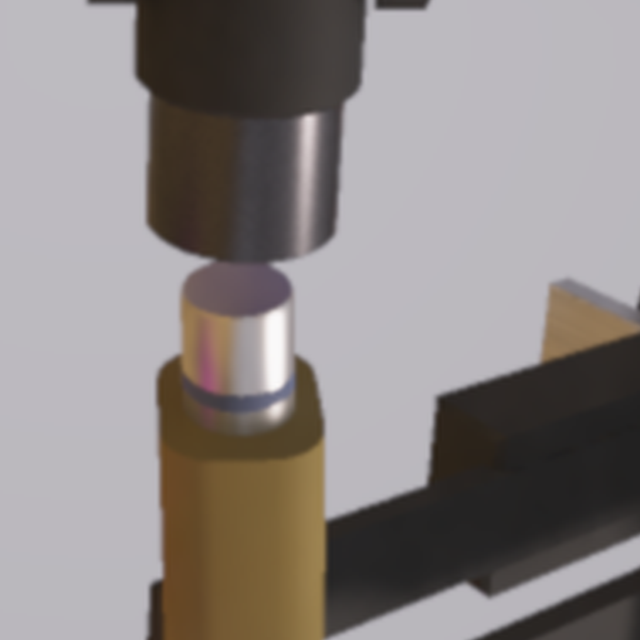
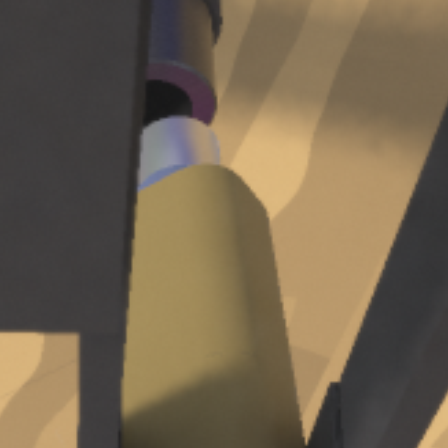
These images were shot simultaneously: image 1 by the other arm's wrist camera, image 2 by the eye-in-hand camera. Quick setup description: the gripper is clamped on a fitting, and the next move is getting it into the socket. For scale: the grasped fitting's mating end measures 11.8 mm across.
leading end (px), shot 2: (174, 149)
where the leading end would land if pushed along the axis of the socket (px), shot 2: (171, 98)

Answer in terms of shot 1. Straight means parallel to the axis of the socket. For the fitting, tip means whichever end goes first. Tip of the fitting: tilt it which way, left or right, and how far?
3° to the right

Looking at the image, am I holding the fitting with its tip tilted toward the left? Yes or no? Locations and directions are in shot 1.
Yes
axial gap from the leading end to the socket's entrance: 8.8 mm
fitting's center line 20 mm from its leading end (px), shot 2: (187, 262)

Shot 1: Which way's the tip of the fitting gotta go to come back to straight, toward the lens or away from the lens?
Away

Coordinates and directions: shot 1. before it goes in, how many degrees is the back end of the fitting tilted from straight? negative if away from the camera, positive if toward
-5°

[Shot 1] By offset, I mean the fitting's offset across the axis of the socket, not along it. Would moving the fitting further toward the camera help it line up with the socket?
Yes
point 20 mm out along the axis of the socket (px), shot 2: (153, 229)
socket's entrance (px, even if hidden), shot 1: (240, 223)
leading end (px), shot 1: (237, 287)
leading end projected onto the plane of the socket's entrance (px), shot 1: (240, 207)
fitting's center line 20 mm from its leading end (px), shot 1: (239, 451)
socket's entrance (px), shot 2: (148, 111)
